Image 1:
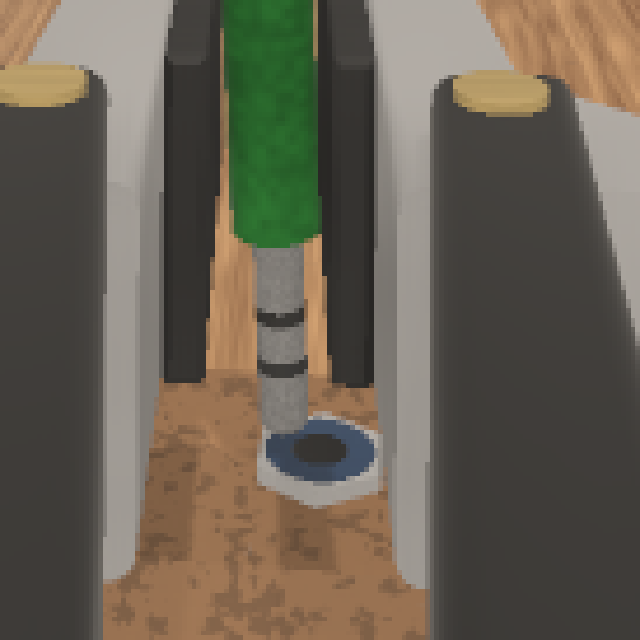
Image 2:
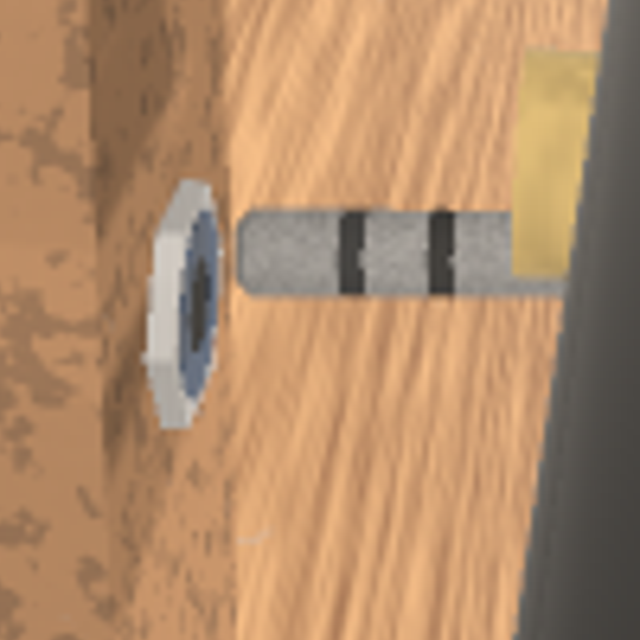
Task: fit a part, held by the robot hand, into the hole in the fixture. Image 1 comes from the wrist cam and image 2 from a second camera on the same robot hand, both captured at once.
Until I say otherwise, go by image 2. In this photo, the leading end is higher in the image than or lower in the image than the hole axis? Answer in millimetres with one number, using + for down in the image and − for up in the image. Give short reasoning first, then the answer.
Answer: Leading end at [238, 252], hole at [199, 304]
Gap along the axis ≈ 1.7 mm
Pushed straight in, it lands at [196, 250]
Its miss has a component of 54.0 px up in the image
Scale that way ≈ 25.16 px/mm
Offset = 54.0 / 25.16 = 2.1 mm
Answer: -2.1

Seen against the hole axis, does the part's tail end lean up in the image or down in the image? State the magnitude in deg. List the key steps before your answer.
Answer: Leading end at [238, 252]
10 mm back along its center line: [490, 254]
If it were straight, that would be at [490, 264]
The difference has a component of 10.3 px up in the image
At about 25.2 px/mm, that's 10.3 / 25.2 = 0.4 mm
Its tail end leans asin(0.4 / 10) = 2° that way, so its leading end points down in the image
Answer: up, 2°

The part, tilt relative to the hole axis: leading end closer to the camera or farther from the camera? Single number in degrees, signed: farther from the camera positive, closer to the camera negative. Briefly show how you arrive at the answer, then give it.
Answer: If it were straight, the part would be seen about 80° from end-on
It's seen about 79° from end-on
Its tail end leans 80 - 79 = 1° closer to the camera, so its leading end points farther from the camera
Answer: +1

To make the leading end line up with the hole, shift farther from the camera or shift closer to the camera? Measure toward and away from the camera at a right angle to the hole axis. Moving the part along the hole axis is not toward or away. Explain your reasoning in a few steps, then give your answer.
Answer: Image 2: leading end at [238, 252], hole at [199, 304]
Image 1: leading end at [284, 425], hole at [320, 450]
Let g be the gap along the axis, d the offset away from image 2's camera, and s the offset downward in image 2
s ≈ -2.1 mm
In image 2 it looks 1.4 mm out along the axis: 0.98 g + 0.19 d = 1.4
In image 1 it looks -2.5 mm across the axis (right is positive): 0.5 d + 0.87 s = -2.5
Solving: g = 1.7 mm, d = -1.3 mm
Answer: farther
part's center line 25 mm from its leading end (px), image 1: [270, 70]
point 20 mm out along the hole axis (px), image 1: [322, 165]
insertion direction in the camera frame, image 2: [-1.00, -0.05, -0.03]
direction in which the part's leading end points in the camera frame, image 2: [-1.00, -0.01, -0.01]
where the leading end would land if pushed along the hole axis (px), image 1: [284, 449]

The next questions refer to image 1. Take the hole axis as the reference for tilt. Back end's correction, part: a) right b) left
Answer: a

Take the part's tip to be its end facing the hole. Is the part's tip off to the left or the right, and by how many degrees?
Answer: The right, 3°
